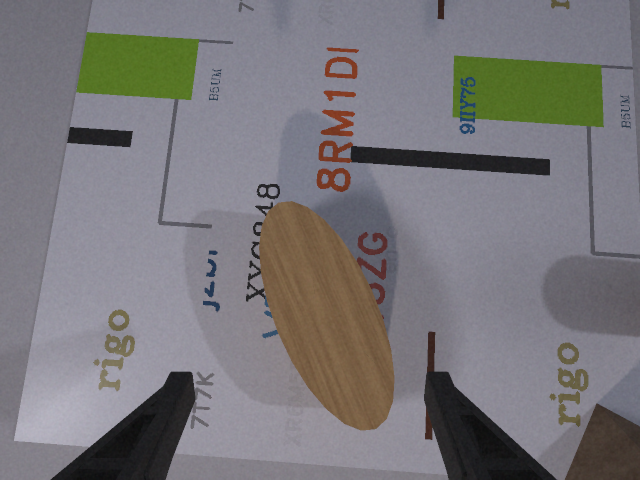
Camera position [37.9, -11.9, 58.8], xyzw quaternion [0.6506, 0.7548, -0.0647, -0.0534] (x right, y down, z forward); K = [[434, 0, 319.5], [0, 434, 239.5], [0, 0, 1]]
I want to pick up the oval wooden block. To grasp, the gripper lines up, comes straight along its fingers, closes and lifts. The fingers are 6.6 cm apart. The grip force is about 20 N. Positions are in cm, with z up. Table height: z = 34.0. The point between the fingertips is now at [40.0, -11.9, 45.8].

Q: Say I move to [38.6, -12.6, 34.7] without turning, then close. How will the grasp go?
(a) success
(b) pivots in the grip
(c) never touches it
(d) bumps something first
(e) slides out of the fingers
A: d

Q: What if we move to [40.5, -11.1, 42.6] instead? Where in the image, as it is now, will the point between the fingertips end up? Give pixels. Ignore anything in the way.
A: [333, 388]

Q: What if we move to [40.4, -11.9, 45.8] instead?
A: [307, 400]
